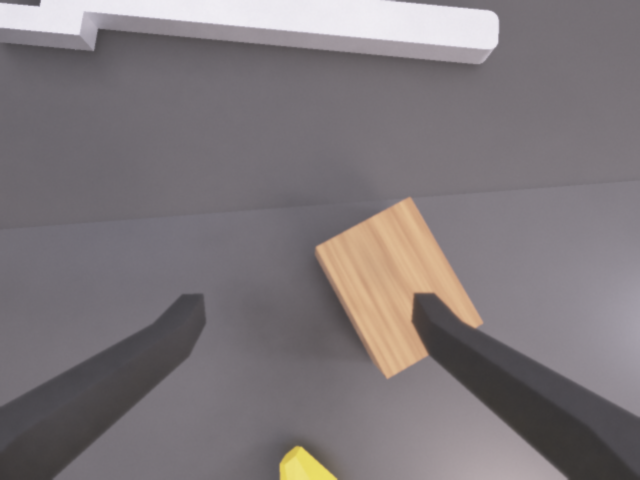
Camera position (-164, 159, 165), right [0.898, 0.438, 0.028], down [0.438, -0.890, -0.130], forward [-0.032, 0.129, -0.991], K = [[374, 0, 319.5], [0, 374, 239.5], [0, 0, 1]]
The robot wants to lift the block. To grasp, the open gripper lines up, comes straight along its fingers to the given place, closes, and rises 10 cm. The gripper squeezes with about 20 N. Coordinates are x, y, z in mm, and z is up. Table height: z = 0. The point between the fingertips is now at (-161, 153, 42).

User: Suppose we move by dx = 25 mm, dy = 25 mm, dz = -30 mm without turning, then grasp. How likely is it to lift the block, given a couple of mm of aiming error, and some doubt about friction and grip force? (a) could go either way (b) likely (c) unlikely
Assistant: b

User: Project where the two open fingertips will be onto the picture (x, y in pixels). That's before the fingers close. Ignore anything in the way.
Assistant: (310, 275) and (472, 274)

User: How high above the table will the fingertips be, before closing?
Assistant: 12 mm
